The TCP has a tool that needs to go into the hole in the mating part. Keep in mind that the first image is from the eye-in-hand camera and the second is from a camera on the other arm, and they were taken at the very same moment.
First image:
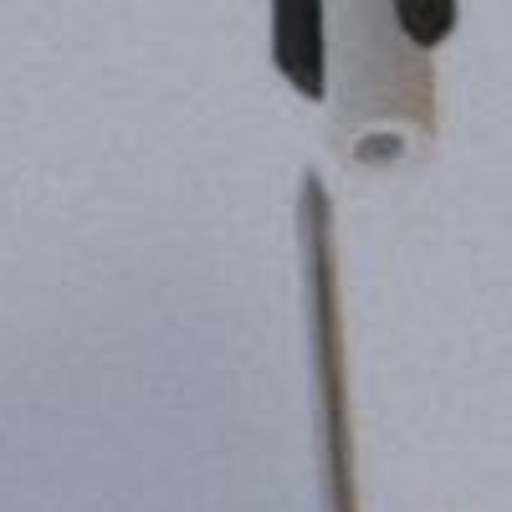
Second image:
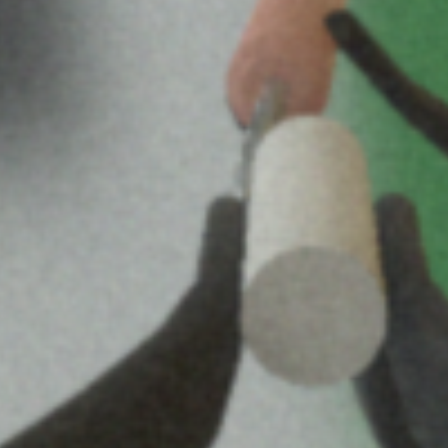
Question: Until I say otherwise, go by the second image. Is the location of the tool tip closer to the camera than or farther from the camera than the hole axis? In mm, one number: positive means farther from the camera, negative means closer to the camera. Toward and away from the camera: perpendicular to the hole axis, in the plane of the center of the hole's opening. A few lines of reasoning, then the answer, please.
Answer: The second image: leading end at (243, 201), hole at (310, 170)
The first image: leading end at (310, 162), hole at (382, 150)
Let g be the gap along the axis, d the offset away from the second image's camera, and s the offset to the right in the second image
s ≈ -5.5 mm
In the second image it looks -2.5 mm out along the axis: 0.29 g - 0.96 d - 0.06 s = -2.5
In the first image it looks 0.7 mm out along the axis: 0.8 g - 0.48 d - 0.36 s = 0.7
Solving: g = 0.2 mm, d = 3.0 mm
Answer: 3.0
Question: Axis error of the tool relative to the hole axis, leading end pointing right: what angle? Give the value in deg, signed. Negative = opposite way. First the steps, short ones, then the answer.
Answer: Leading end at (243, 201)
50 mm back along its center line: (284, 64)
If it were straight, that would be at (257, 64)
The difference has a component of 26.7 px right
At about 8.82 px/mm, that's 26.7 / 8.82 = 3.0 mm
Its rear end leans asin(3.0 / 50) = 3° that way, so its leading end points left
Answer: -3
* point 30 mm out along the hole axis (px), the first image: (397, 466)
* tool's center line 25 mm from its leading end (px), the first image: (330, 413)
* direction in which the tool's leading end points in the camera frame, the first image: [-0.06, -0.82, 0.56]
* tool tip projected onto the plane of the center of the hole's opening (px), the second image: (242, 201)
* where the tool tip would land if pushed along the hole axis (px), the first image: (310, 160)
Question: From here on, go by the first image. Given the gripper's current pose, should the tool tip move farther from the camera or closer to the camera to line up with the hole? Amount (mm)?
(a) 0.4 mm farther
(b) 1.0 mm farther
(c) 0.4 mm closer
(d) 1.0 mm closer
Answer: d
